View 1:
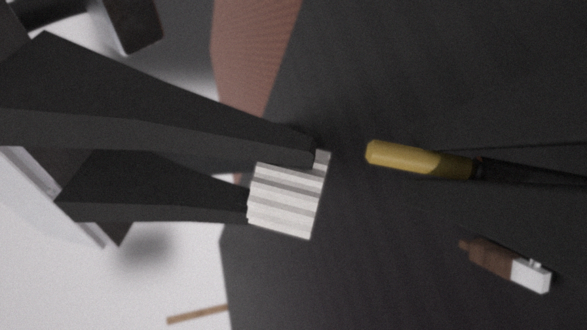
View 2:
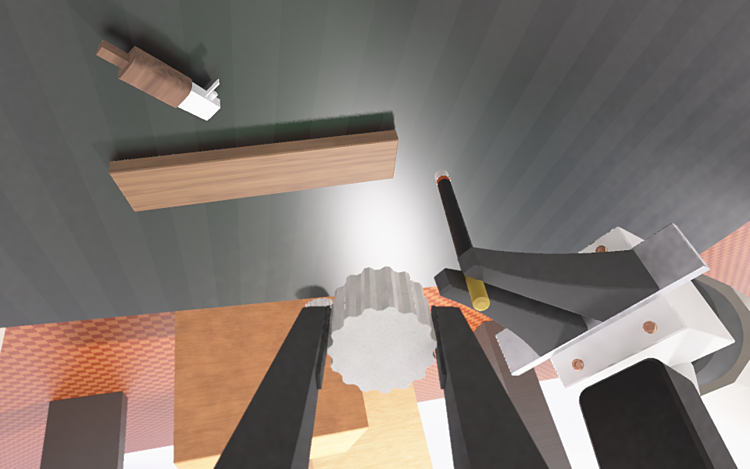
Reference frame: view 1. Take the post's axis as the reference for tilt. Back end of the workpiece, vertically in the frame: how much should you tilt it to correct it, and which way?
2.6°, down
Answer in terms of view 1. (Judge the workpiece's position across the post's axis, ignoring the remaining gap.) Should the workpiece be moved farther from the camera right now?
No
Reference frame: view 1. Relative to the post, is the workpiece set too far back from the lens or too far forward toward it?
Too far back from the lens, 28 mm.
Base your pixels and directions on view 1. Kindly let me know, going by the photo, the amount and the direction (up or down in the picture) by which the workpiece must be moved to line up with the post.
Up, 14 mm
